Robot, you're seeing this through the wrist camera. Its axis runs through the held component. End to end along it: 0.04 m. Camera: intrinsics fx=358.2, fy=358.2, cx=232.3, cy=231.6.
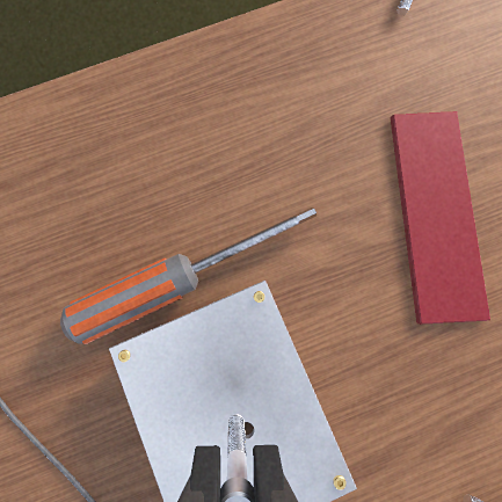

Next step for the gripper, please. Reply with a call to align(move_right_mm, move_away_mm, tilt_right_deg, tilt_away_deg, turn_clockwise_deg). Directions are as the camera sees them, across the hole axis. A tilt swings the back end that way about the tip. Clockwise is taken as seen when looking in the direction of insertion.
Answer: align(3.6, 10.0, 1, -11, 0)
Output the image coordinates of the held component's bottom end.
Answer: (236, 421)
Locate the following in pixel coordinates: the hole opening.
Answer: (246, 430)
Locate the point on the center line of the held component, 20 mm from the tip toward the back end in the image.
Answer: (236, 458)
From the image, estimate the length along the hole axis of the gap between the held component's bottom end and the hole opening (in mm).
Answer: 18.9
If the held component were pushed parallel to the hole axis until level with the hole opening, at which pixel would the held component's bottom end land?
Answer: (236, 405)
